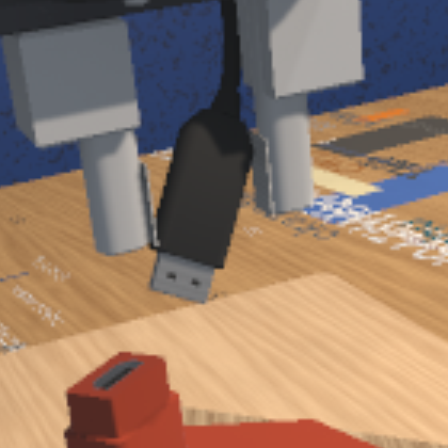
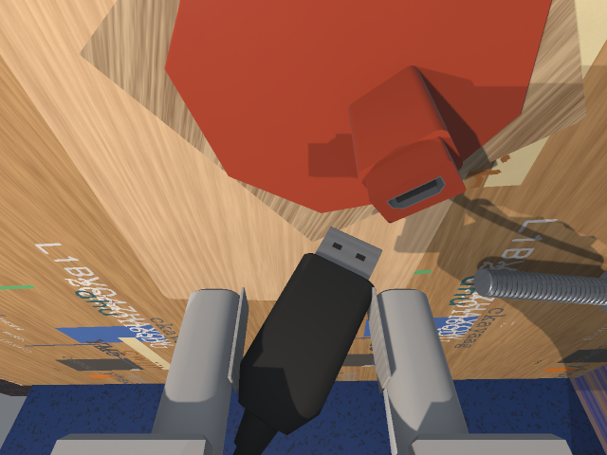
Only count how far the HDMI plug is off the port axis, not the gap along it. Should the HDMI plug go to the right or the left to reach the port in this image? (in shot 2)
The right

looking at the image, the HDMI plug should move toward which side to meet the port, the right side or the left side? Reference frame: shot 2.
the right side

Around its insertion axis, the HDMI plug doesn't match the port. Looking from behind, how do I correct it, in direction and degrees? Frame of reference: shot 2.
Counter-clockwise by 38°

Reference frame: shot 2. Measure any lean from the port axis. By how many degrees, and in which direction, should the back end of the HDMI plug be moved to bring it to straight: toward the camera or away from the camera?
3°, toward the camera

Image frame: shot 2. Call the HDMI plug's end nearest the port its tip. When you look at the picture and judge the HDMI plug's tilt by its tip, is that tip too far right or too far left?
The tip is too far right.
